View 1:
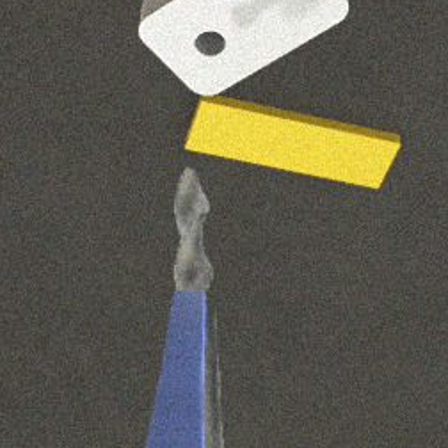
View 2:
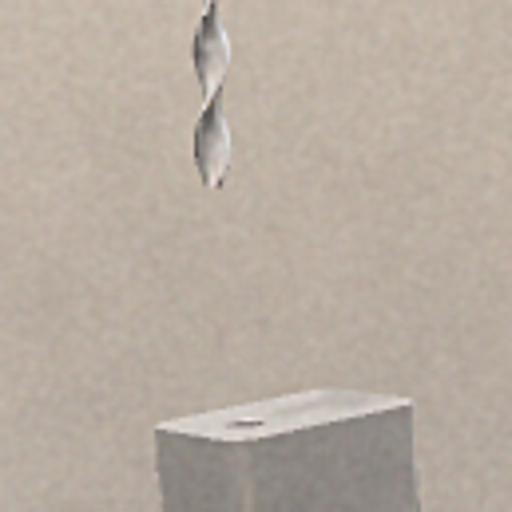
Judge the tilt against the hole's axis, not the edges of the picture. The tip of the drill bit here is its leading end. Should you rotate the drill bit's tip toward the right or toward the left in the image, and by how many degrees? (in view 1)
Toward the right, 3°
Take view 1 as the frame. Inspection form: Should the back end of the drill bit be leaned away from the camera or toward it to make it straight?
The back end should be leaned 6° away from the camera.
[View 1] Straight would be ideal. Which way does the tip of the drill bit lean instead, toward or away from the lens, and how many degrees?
Away from the lens, 6°
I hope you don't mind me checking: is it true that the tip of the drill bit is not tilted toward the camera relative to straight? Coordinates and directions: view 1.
Yes
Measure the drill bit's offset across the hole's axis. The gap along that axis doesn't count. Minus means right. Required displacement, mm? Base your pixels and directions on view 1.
-3 mm
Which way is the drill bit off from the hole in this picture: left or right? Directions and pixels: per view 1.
left
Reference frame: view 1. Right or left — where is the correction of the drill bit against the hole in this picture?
Right
